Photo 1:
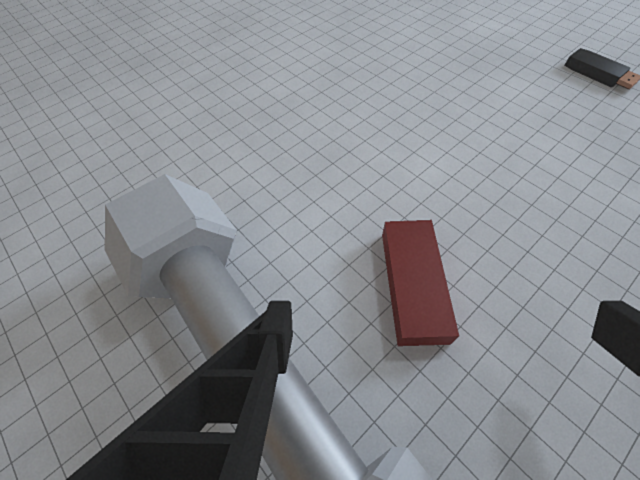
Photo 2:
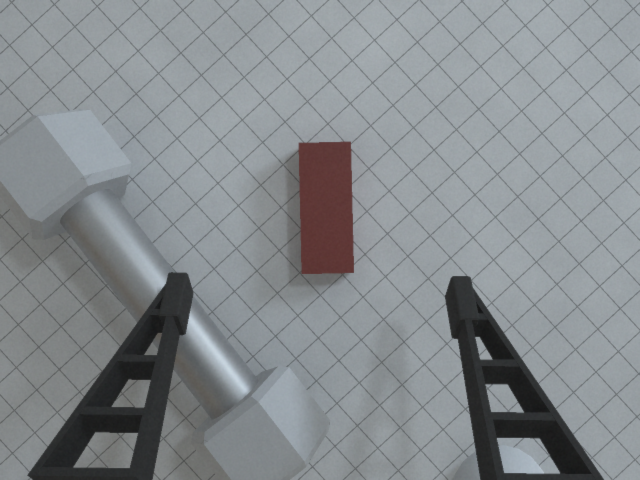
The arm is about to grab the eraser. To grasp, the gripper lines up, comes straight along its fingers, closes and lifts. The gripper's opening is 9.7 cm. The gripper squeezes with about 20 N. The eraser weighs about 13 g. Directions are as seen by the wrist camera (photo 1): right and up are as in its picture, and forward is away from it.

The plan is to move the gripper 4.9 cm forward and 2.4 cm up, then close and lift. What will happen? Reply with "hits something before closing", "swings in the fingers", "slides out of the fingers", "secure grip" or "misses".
secure grip

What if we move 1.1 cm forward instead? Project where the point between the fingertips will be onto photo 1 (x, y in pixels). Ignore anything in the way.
(430, 312)
